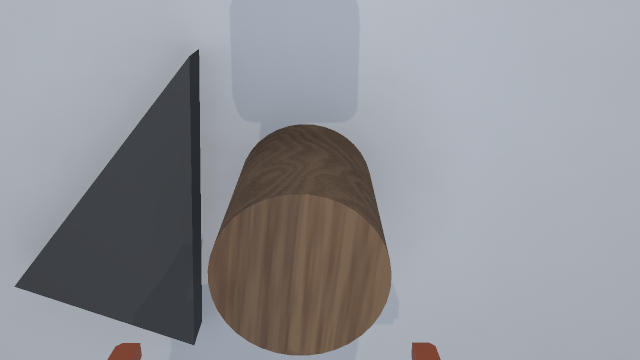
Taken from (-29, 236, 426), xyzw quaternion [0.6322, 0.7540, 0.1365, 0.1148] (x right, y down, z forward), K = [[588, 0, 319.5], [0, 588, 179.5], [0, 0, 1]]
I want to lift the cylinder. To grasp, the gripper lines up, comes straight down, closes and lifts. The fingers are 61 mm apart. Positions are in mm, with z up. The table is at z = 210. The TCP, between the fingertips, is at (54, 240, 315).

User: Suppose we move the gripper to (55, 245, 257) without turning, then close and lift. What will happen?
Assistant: It's held firmly, and lifts cleanly.

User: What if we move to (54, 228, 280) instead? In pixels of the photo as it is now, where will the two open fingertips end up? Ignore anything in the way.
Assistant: (134, 264) and (351, 264)

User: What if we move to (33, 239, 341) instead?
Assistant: (99, 343) and (454, 343)
